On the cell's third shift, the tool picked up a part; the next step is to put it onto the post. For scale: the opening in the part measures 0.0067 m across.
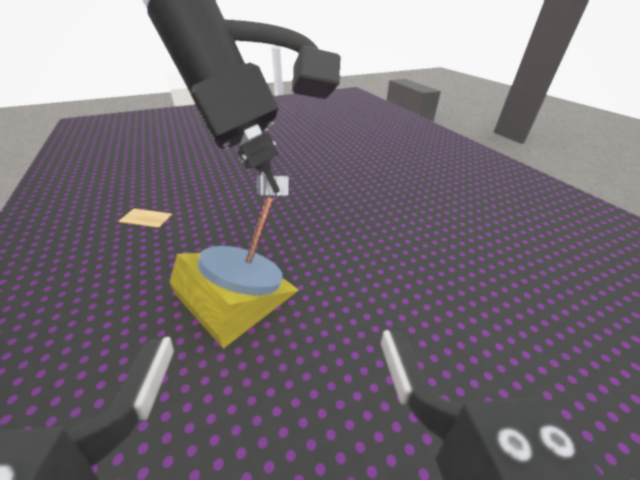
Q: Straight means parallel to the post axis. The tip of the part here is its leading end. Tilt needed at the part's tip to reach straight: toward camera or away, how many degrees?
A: Away, 6.1°
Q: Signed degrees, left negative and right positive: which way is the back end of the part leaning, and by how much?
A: -18.1°
